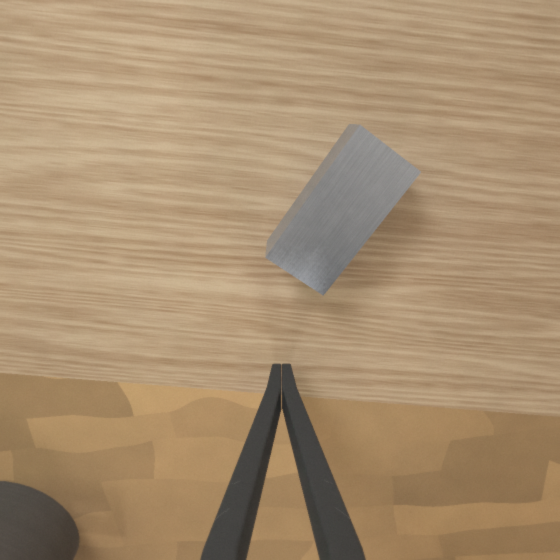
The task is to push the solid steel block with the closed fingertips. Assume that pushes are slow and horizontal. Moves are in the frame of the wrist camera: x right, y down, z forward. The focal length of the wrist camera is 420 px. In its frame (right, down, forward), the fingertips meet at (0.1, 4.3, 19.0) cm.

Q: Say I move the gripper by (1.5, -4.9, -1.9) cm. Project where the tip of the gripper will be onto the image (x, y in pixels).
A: (318, 265)

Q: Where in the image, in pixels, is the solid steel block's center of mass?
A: (336, 209)

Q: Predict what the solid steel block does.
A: It slides along with almost no turn.
